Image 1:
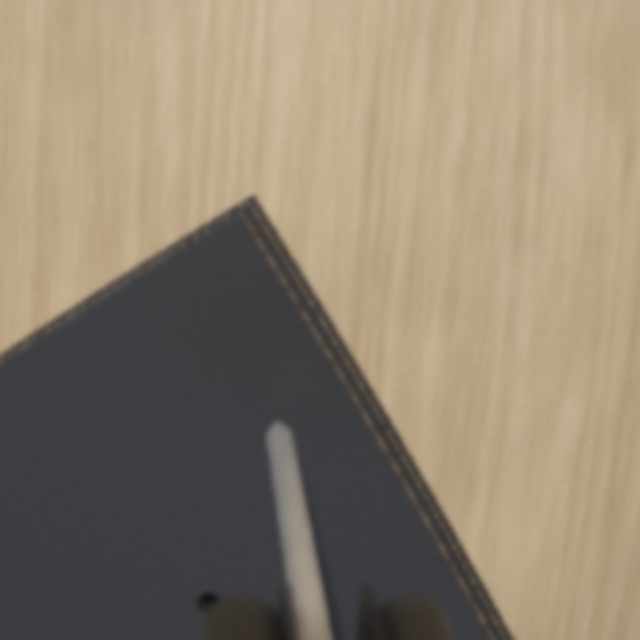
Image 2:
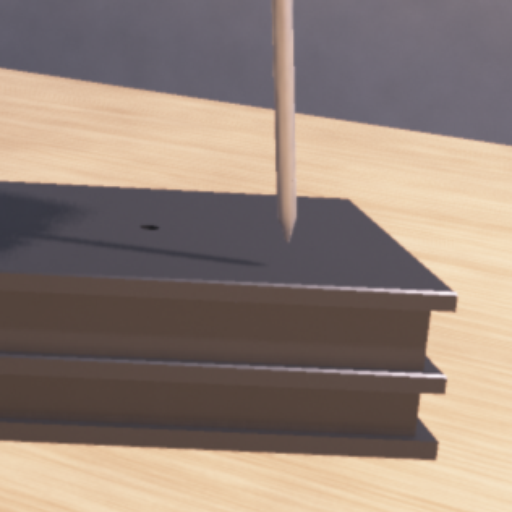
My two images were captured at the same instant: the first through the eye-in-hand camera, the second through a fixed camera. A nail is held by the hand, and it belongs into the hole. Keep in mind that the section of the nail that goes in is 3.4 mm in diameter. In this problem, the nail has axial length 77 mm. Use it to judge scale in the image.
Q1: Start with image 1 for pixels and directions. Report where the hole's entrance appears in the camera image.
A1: [209, 603]

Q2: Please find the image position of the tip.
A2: [277, 423]

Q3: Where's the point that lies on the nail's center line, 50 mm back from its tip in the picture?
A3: [309, 614]

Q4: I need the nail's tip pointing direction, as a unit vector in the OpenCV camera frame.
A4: [0.00, -0.49, 0.87]

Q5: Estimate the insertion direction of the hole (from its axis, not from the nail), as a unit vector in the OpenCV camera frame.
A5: [0.12, -0.41, 0.90]

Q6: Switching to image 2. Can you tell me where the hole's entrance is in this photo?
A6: [149, 227]

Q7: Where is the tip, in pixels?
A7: [287, 242]

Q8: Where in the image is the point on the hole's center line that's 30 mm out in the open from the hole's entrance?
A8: [162, 70]

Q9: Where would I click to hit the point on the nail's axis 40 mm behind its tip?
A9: [282, 14]

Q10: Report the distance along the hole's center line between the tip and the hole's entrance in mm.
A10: 5 mm

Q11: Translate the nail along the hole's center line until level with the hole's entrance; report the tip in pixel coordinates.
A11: [284, 268]

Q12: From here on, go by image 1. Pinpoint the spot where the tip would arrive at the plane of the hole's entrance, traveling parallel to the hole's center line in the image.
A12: [278, 413]

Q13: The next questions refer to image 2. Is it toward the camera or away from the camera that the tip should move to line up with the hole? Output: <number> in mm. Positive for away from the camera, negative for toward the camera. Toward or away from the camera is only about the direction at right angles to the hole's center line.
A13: 20

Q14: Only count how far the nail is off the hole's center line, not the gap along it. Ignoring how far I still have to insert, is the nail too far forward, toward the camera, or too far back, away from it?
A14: It's too far forward.

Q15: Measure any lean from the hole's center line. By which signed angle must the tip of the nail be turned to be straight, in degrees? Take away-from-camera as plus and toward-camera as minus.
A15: -5°

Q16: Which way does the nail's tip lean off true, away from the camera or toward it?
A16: Away

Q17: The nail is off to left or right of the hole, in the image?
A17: Right

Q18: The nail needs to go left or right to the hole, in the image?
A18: Left

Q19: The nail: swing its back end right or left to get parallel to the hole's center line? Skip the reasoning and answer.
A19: right

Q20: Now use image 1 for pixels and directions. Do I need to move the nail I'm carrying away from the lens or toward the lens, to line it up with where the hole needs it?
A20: I need to move it away from the lens.

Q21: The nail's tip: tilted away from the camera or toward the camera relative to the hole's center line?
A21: toward
